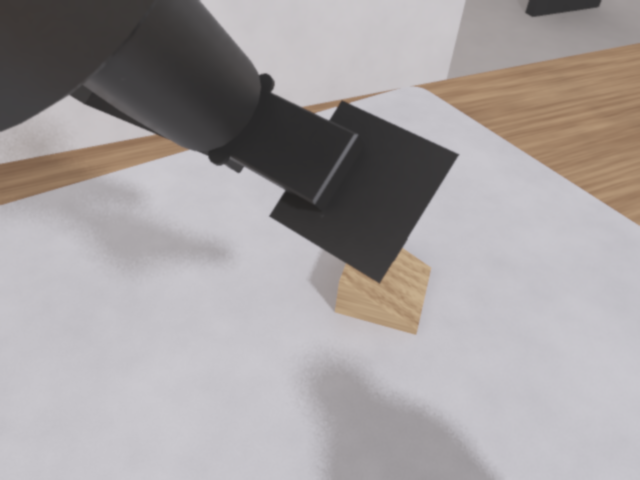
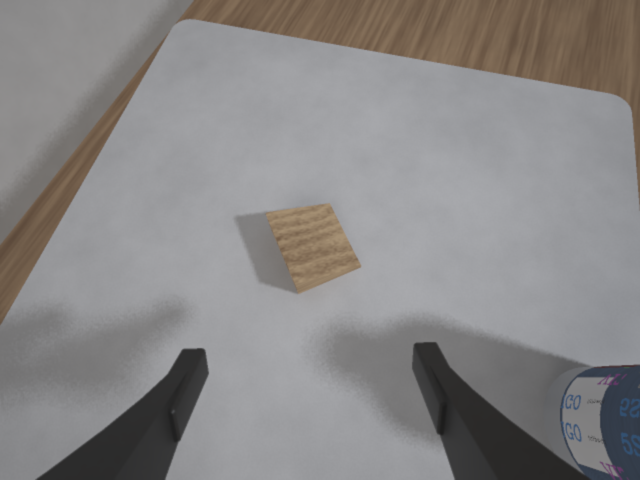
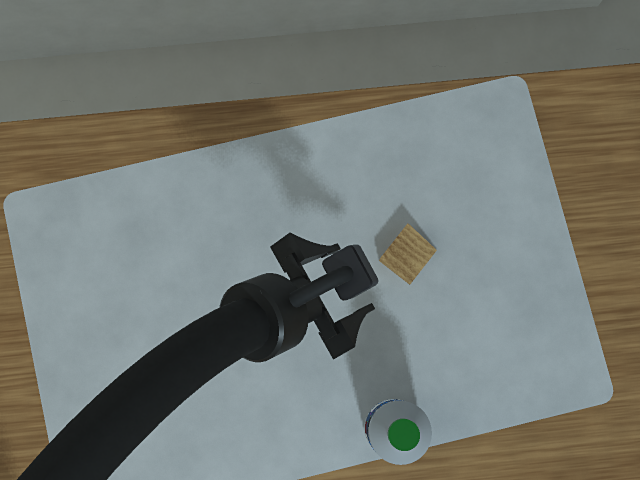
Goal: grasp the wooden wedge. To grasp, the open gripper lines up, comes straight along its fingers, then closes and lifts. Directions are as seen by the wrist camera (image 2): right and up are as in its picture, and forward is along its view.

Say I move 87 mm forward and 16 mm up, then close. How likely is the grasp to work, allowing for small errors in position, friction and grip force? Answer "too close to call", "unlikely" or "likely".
unlikely

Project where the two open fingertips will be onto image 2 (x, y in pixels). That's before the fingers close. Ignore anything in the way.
[258, 278] and [370, 275]

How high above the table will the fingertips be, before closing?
31 mm

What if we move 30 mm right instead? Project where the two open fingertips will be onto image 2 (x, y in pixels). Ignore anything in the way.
[306, 361] and [510, 355]

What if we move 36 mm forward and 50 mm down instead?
[235, 453] and [389, 449]

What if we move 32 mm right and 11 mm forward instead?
[314, 350] and [498, 345]

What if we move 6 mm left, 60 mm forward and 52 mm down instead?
[234, 426] and [365, 423]

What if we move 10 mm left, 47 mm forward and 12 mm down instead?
[218, 351] and [360, 347]

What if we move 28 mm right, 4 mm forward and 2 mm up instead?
[302, 351] and [498, 346]

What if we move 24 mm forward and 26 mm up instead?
[228, 270] and [395, 265]

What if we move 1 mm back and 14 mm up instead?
[206, 316] and [412, 310]
